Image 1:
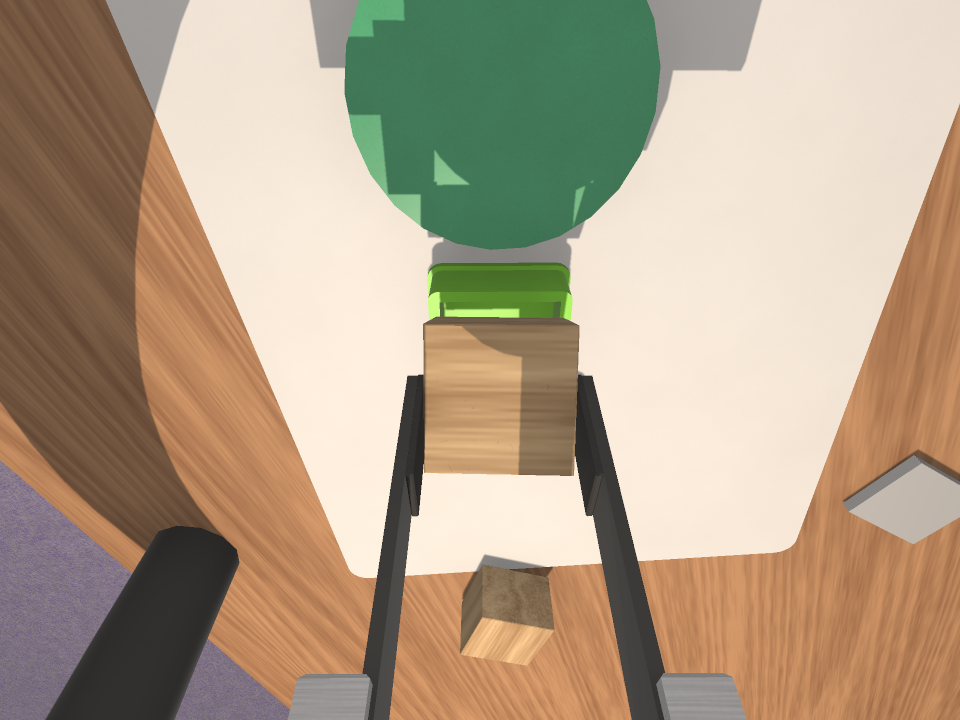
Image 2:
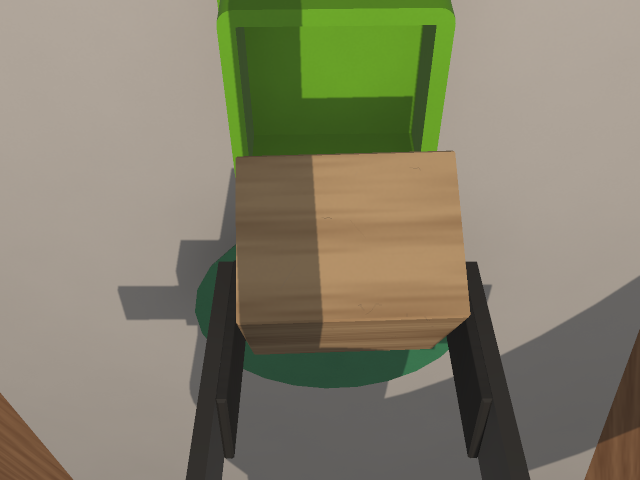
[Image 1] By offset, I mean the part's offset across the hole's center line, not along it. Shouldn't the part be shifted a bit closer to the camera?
No
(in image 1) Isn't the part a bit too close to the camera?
Yes
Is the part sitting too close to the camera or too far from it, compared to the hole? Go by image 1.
Too close
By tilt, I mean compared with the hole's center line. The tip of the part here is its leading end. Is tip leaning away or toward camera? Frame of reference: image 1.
away
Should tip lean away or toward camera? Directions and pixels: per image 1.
toward
